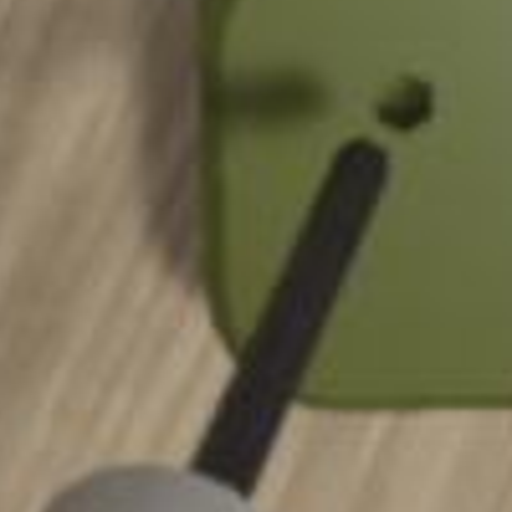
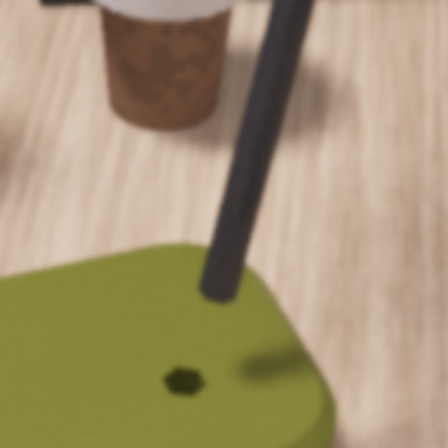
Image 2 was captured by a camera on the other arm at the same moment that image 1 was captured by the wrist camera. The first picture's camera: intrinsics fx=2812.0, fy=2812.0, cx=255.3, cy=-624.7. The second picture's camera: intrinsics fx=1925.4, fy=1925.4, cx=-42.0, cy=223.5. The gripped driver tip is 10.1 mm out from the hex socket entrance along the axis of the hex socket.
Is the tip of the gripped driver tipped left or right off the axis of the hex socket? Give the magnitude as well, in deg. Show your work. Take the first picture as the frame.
Tip at (364, 160)
30 mm back along its center line: (253, 407)
If it were straight, that would be at (390, 325)
The difference has a component of 150.9 px left
At about 16.98 px/mm, that's 150.9 / 16.98 = 8.9 mm
Its rear end leans asin(8.9 / 30) = 17° that way, so its tip points right
Final answer: Right, 17°
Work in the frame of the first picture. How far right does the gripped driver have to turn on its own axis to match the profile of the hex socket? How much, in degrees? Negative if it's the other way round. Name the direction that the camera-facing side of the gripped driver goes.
0
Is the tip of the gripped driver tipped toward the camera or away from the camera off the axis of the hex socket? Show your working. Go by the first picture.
Tip at (364, 160)
30 mm back along its center line: (253, 407)
If it were straight, that would be at (390, 325)
The difference has a component of 65.7 px away from the camera
At about 16.68 px/mm, that's 65.7 / 16.68 = 3.9 mm
Its rear end leans asin(3.9 / 30) = 7° that way, so its tip points toward the camera
Final answer: Toward
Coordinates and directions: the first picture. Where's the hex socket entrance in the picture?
(403, 102)
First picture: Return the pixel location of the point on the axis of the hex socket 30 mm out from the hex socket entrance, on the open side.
(434, 248)
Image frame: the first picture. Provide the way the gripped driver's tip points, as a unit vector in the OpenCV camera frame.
[0.26, -0.22, 0.94]
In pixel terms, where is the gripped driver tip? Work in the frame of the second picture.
(216, 296)
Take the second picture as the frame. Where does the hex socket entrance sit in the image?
(184, 381)
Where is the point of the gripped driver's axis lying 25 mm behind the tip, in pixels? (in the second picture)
(276, 67)
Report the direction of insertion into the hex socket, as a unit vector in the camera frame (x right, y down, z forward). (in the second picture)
[0.04, 0.77, 0.63]
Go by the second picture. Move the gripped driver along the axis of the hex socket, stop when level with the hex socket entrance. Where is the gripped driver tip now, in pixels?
(211, 369)
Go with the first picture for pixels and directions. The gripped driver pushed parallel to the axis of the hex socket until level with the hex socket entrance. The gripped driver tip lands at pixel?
(357, 115)
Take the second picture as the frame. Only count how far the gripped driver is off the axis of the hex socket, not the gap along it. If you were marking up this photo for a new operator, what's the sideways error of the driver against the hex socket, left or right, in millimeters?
Right, 2.8 mm
